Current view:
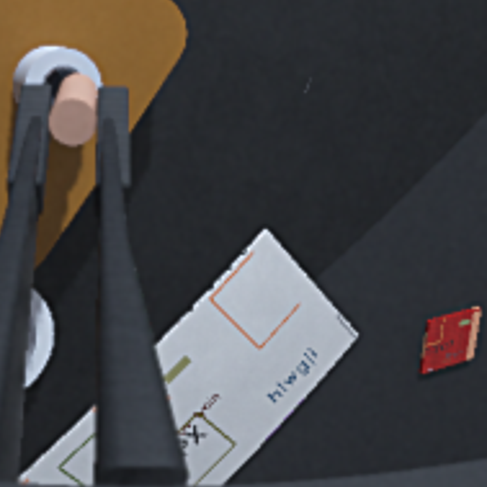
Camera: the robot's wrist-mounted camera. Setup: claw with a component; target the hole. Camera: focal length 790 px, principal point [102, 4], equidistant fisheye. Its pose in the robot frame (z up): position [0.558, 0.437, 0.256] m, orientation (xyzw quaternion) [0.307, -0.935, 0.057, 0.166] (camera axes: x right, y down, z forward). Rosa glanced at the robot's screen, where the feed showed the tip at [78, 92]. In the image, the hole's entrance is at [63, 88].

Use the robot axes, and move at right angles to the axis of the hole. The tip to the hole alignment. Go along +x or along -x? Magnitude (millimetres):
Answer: +x, 2.5 mm

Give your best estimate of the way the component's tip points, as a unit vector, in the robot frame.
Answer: [-0.25, -0.23, -0.94]

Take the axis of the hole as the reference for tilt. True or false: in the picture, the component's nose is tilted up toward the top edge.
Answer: True

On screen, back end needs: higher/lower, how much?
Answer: Higher, 8°

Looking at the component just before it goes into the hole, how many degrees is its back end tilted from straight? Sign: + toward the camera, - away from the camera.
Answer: +18°

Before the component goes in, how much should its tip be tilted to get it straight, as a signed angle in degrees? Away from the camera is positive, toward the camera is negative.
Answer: -18°

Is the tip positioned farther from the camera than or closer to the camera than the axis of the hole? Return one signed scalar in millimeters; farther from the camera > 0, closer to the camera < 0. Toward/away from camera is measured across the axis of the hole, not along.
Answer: 2.7

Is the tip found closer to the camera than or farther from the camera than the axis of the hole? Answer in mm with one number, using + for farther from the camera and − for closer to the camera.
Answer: 2.7

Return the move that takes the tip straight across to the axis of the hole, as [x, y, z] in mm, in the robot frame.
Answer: [2.5, 1.1, 0.0]

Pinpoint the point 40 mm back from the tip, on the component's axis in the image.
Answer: [72, 121]

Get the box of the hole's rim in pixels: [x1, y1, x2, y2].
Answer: [44, 69, 82, 108]

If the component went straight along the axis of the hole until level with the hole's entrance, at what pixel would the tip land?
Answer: [73, 90]

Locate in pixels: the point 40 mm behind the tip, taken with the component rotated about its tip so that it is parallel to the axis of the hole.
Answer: [141, 112]
